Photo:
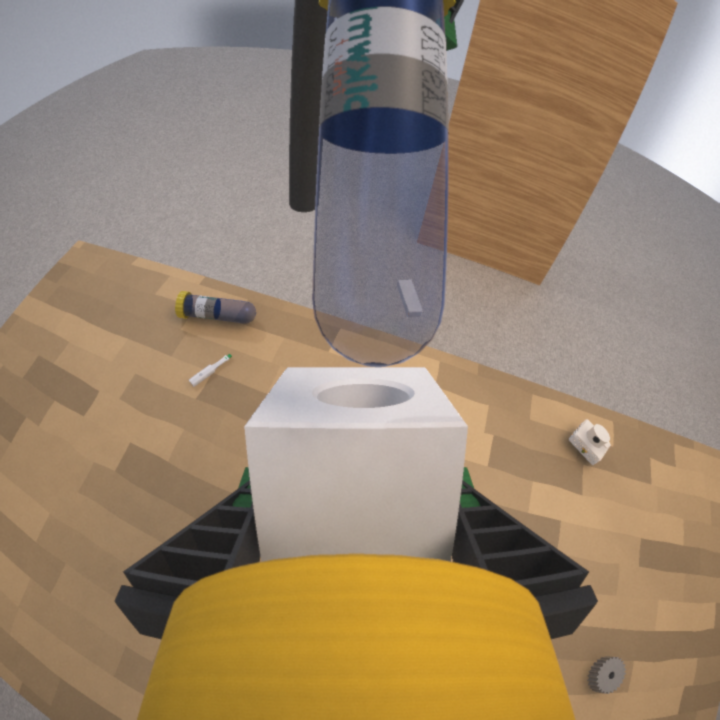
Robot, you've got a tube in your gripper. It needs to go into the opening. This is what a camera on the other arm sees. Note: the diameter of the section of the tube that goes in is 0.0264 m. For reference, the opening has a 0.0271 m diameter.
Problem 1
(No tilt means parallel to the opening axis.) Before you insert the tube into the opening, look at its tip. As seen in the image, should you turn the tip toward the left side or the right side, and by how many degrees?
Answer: The right side, 2 degrees

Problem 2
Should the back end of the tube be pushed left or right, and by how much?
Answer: Left, 2°

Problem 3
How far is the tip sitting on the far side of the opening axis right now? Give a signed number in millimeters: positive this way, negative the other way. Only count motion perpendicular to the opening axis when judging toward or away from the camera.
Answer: -32.2

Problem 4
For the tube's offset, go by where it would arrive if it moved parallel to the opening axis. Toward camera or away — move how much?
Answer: 32.2 mm away from the camera.

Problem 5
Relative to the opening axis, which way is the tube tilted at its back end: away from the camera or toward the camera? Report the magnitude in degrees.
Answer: away, 1°
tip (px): (375, 364)
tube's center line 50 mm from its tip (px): (383, 125)
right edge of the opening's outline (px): (409, 391)
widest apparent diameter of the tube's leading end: 26 px
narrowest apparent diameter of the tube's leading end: 5 px
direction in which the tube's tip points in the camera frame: [-0.03, 0.98, 0.18]

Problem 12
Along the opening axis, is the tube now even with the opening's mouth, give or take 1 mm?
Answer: no
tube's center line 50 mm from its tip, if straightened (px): (375, 123)
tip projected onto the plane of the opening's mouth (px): (374, 434)
